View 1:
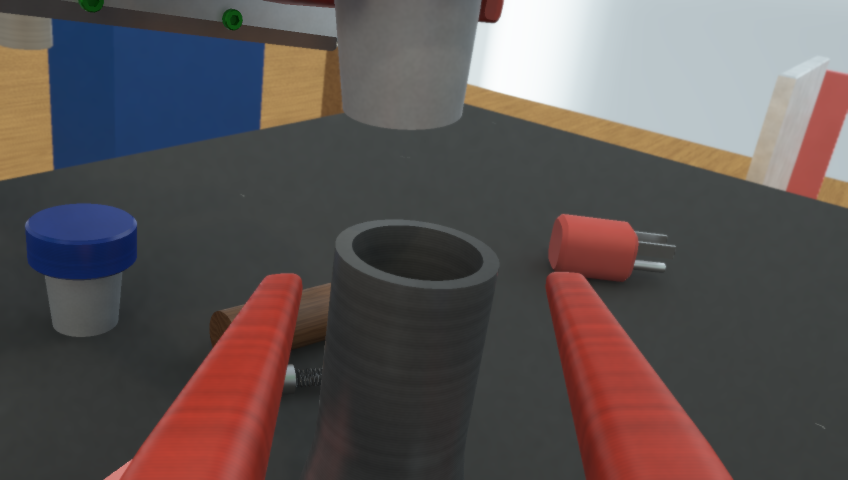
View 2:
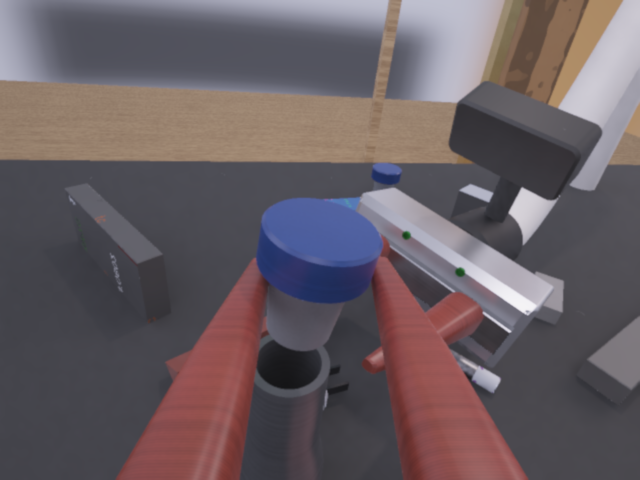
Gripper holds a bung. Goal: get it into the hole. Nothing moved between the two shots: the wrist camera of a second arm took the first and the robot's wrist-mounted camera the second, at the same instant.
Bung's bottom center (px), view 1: [402, 109]
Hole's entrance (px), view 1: [417, 251]
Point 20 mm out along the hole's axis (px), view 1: [433, 146]
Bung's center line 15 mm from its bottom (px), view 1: [406, 22]
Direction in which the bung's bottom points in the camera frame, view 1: [-0.06, 0.89, 0.46]
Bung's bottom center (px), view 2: [298, 325]
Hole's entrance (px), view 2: [289, 361]
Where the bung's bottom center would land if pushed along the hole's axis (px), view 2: [293, 376]
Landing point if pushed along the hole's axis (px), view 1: [385, 240]
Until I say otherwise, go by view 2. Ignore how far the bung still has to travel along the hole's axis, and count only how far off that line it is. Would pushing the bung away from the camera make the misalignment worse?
No
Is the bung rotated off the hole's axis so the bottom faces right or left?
Left
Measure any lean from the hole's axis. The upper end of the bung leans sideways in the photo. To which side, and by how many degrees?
Right, 7°
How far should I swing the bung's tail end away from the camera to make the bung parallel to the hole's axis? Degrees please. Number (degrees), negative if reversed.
0
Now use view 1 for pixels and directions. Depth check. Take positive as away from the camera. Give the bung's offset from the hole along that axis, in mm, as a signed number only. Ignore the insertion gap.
+3.1
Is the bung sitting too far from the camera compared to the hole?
Yes
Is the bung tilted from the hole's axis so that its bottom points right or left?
Right
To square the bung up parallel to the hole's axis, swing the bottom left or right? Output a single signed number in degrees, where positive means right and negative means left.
-4
